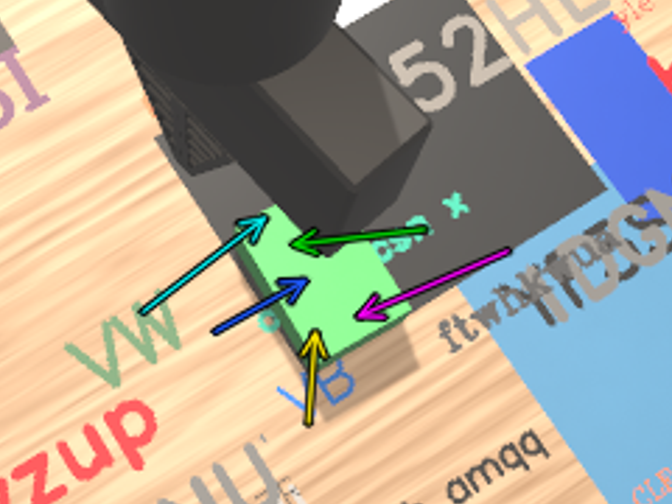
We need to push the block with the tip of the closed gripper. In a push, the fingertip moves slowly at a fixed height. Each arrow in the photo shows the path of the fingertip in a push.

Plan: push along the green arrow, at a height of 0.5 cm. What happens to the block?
It slides, and turns counterclockwise by about 30° (seen from above).
